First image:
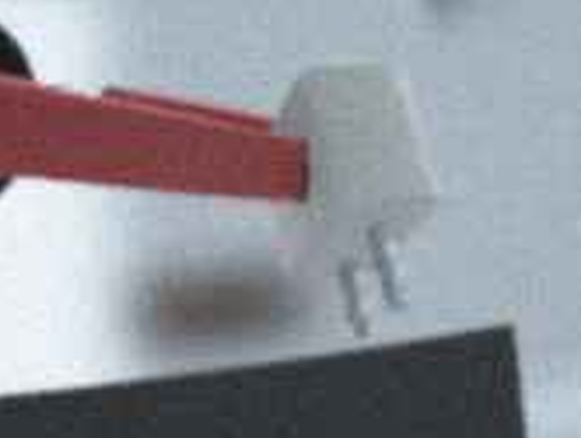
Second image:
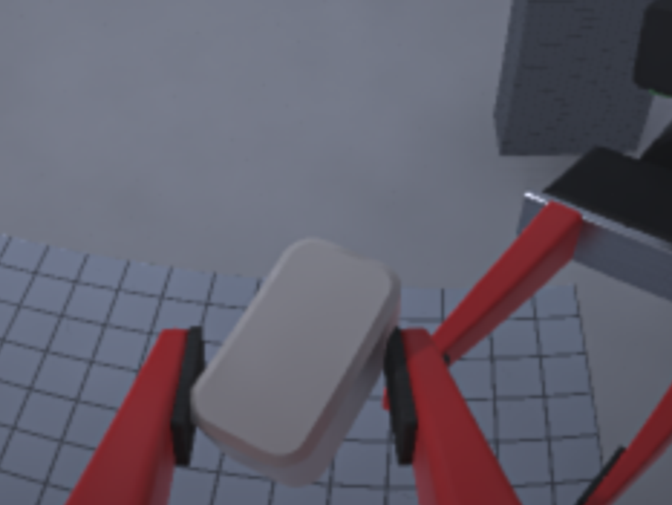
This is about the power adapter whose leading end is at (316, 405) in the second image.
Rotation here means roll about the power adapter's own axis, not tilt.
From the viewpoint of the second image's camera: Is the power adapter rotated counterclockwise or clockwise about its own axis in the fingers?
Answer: Clockwise
